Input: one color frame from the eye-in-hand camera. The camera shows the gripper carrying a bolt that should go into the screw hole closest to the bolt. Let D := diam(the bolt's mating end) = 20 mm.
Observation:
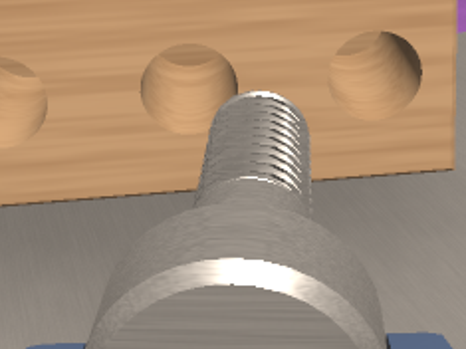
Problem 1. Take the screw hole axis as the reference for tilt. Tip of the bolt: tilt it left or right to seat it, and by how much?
Left by 7°

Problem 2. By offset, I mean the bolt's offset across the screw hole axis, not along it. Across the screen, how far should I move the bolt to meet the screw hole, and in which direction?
13.6 mm to the left

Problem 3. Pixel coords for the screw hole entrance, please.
(189, 89)

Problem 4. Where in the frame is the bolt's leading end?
(259, 135)

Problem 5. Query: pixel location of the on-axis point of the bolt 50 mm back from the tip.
(244, 291)

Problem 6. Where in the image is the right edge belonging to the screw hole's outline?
(237, 84)

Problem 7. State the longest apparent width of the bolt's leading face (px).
93 px

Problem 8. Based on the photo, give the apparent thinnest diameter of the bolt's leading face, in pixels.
84 px

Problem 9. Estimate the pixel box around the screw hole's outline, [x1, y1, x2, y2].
[140, 43, 237, 133]

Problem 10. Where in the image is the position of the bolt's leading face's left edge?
(213, 137)

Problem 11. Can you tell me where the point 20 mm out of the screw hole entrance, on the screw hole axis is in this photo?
(189, 128)

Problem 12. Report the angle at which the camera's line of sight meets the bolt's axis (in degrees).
26°

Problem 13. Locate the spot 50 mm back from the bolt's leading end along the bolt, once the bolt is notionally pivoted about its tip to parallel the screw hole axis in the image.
(285, 289)

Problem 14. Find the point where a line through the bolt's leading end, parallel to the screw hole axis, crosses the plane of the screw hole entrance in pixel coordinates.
(251, 85)
